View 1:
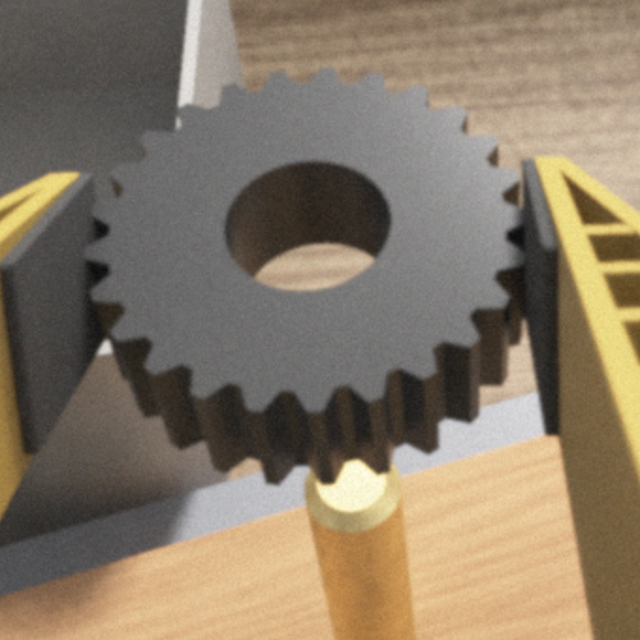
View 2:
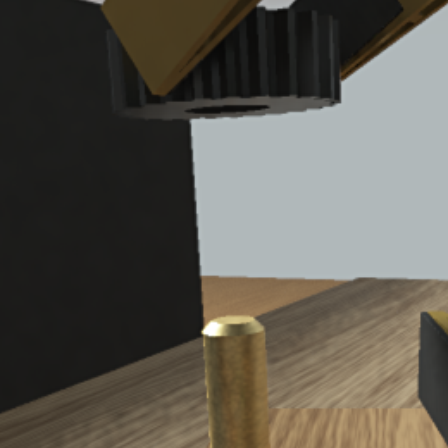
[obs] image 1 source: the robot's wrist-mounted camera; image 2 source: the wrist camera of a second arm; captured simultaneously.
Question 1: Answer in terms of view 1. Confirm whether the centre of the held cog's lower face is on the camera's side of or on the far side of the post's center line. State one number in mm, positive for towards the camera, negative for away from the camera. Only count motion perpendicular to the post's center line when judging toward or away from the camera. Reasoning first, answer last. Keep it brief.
View 1: leading end at (320, 304), post at (351, 480)
View 2: leading end at (227, 109), post at (233, 319)
Let g be the gap along the axis, d the offset away from view 1's camera, and s the offset to the right in view 1
s ≈ -0.4 mm
In view 1 it looks 18.6 mm out along the axis: 0.48 g + 0.87 d = 18.6
In view 2 it looks 40.0 mm out along the axis: 0.98 g + 0.08 d + 0.17 s = 40.0
Solving: g = 41.0 mm, d = -1.2 mm
Final answer: +1.2
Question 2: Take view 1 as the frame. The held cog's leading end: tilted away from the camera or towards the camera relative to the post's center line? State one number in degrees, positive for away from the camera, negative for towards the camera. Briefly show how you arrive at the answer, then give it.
If it were straight, the held cog would be seen about 36° from end-on
It's seen about 37° from end-on
Its upper end leans 37 - 36 = 1° away from the camera, so its leading end points towards the camera
Final answer: -1
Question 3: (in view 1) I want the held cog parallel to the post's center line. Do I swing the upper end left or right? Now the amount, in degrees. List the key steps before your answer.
Leading end at (320, 304)
10 mm back along its center line: (311, 246)
If it were straight, that would be at (311, 246)
The difference has a component of 0.3 px right
At about 10.05 px/mm, that's 0.3 / 10.05 = 0.0 mm
Its upper end leans asin(0.0 / 10) = 0° that way
Final answer: 0°
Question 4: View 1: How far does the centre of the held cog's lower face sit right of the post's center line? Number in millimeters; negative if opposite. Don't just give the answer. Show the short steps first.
Leading end at (320, 304), post at (351, 480)
Gap along the axis ≈ 41.0 mm
Pushed straight on, it lands at (349, 490)
Its miss has a component of 3.0 px left
Scale that way ≈ 7.79 px/mm
Offset = 3.0 / 7.79 = 0.4 mm
Final answer: -0.4
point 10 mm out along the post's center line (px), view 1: (345, 441)
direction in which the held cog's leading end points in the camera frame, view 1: [0.02, 0.62, 0.78]
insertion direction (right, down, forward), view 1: [0.02, 0.62, 0.79]
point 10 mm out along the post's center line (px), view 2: (230, 271)
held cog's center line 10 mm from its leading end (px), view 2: (224, 53)
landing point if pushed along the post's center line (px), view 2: (239, 320)
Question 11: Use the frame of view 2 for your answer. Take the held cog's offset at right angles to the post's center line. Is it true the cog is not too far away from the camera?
Yes
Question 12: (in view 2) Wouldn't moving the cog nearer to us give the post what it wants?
No
